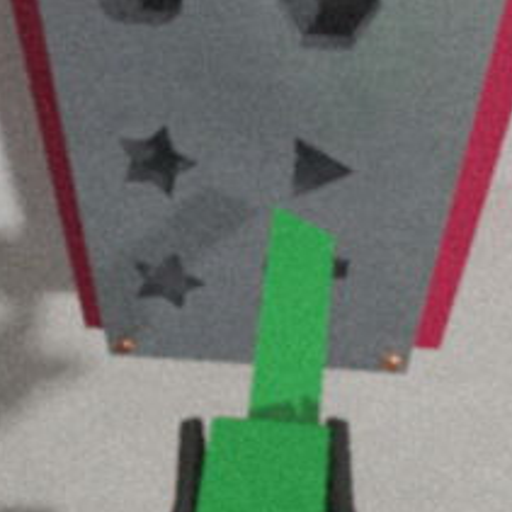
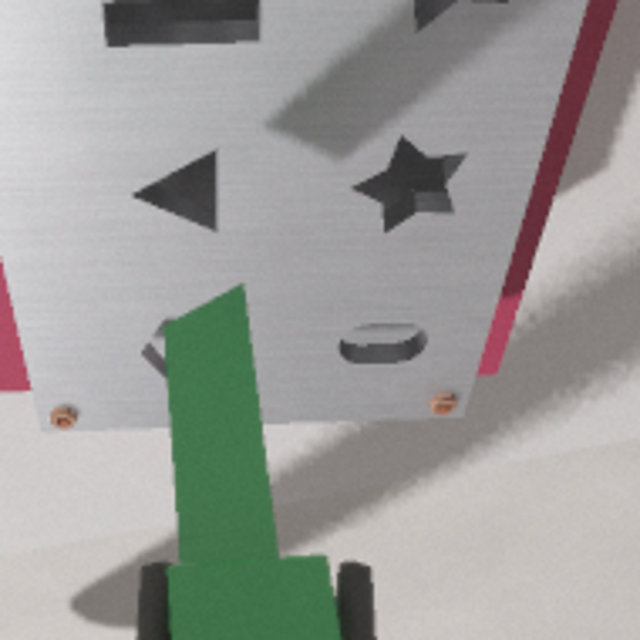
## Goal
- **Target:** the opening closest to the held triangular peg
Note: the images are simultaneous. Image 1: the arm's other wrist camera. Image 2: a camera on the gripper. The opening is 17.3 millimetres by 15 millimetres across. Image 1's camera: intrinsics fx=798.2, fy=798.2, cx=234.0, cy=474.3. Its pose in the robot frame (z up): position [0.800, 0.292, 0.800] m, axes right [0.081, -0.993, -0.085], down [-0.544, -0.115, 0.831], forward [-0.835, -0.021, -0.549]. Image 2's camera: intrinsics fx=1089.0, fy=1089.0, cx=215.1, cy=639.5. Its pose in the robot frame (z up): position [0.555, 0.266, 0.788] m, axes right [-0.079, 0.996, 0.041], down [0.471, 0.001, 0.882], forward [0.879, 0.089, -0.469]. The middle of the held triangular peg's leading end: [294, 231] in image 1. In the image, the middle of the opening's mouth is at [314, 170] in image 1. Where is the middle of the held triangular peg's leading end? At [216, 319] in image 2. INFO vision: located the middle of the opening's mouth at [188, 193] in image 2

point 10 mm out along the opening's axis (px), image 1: [312, 196]
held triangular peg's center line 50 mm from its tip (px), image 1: [272, 423]
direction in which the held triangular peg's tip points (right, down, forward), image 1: [0.12, -0.87, 0.48]
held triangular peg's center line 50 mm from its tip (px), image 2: [243, 568]
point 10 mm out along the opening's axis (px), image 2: [190, 235]
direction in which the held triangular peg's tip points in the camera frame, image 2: [-0.07, -0.84, 0.53]
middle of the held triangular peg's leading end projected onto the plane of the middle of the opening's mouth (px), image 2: [210, 207]
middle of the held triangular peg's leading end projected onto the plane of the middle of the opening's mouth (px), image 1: [299, 158]

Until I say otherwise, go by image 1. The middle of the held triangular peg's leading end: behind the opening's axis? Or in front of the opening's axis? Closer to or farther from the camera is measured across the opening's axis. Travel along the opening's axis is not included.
in front

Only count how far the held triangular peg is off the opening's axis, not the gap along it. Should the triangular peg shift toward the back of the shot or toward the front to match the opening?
Toward the back

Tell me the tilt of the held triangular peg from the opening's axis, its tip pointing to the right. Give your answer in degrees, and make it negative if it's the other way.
2

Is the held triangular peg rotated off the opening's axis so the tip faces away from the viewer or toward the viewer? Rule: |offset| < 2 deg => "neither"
toward

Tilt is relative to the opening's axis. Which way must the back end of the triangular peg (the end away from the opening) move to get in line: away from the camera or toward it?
Toward it

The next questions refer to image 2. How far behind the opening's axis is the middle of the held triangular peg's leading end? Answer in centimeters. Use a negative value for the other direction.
0.31

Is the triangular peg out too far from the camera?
Yes
